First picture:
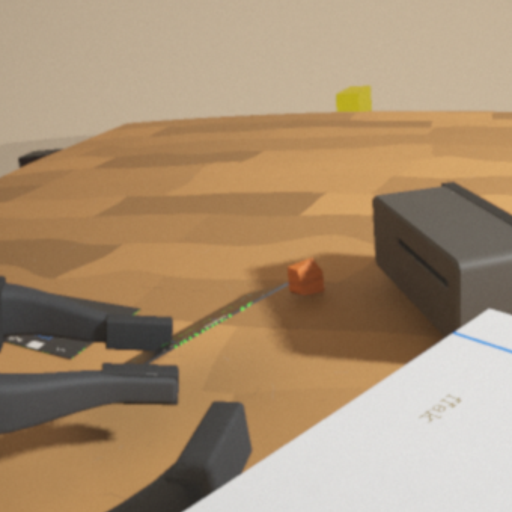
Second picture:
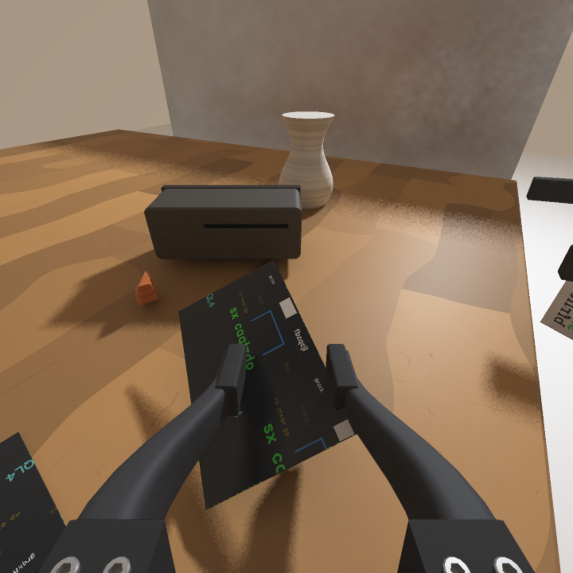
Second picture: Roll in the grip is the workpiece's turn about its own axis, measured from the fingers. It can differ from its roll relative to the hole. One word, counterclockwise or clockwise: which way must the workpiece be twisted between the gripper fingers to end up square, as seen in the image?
clockwise
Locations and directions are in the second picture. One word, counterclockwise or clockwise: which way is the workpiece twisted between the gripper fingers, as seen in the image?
counterclockwise
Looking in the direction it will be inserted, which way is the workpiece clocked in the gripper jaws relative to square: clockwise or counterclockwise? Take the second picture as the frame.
Counterclockwise
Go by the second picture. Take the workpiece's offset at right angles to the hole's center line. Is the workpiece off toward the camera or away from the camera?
away from the camera
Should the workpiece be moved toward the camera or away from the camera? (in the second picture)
toward the camera
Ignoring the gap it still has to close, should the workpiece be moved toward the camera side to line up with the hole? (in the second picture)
Yes
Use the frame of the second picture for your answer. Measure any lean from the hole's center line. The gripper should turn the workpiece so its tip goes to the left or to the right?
So the tip goes to the right.
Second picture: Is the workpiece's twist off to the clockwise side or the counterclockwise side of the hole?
counterclockwise
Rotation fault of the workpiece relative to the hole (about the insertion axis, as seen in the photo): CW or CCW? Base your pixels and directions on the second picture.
CCW
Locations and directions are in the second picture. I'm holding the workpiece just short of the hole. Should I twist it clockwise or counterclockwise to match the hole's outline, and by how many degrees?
Clockwise, 23 degrees.
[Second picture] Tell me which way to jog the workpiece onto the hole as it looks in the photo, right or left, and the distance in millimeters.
Right, 2.2 millimeters
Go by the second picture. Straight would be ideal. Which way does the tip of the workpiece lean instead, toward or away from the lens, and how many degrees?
Toward the lens, 4°
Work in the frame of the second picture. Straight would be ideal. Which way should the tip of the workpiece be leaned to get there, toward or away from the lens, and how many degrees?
Away from the lens, 4°
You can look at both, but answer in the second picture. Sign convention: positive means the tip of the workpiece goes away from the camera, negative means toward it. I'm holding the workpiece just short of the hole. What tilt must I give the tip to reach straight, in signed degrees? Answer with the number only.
4
